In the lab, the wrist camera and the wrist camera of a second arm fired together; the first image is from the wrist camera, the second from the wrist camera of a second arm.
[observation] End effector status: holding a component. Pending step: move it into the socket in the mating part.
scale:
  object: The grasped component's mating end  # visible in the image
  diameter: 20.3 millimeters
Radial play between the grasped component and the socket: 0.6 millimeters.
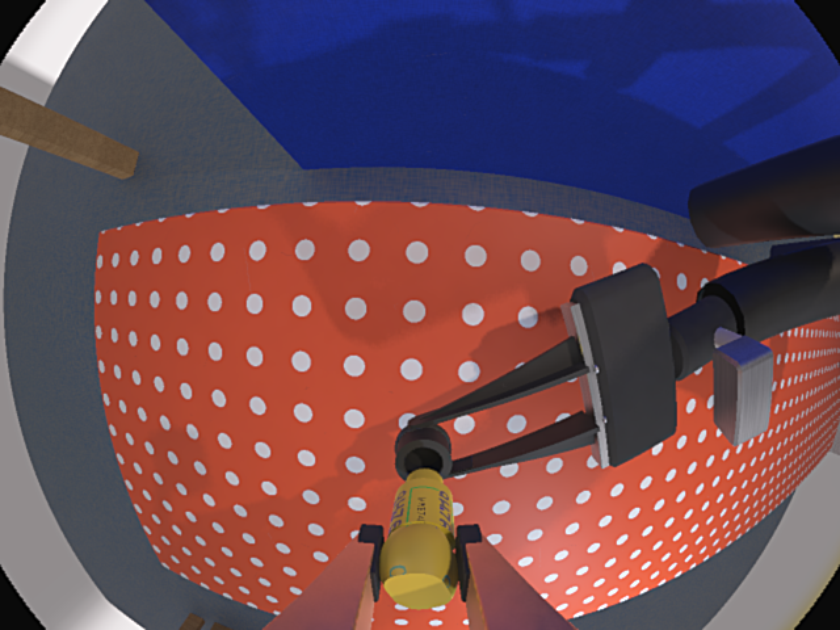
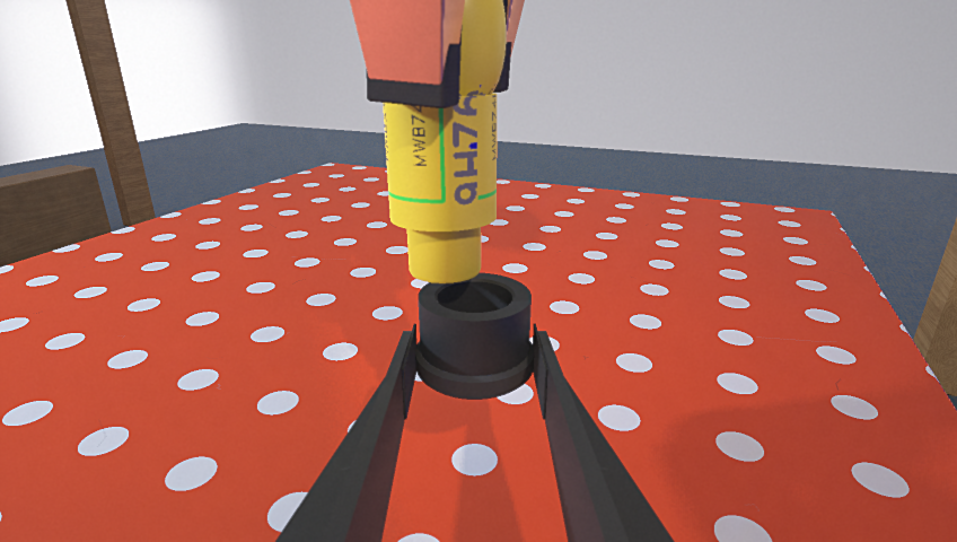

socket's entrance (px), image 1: (423, 464)
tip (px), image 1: (424, 482)
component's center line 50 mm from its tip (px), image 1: (421, 548)
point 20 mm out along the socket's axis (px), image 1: (423, 484)
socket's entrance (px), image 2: (474, 294)
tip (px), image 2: (445, 270)
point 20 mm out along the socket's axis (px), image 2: (474, 227)
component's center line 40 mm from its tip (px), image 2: (440, 124)
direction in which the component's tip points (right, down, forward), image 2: [0.01, 0.94, 0.35]
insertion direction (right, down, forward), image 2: [0.00, 0.92, 0.39]
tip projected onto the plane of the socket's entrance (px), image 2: (445, 291)
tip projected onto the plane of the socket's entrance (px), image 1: (424, 476)
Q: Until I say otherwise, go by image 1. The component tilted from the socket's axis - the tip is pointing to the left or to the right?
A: right
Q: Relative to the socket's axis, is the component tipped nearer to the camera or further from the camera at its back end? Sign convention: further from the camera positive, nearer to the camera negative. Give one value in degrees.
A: +1
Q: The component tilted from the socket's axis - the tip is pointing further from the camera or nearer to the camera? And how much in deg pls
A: nearer, 1 degree
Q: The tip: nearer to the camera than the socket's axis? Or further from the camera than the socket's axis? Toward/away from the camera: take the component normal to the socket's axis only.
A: further
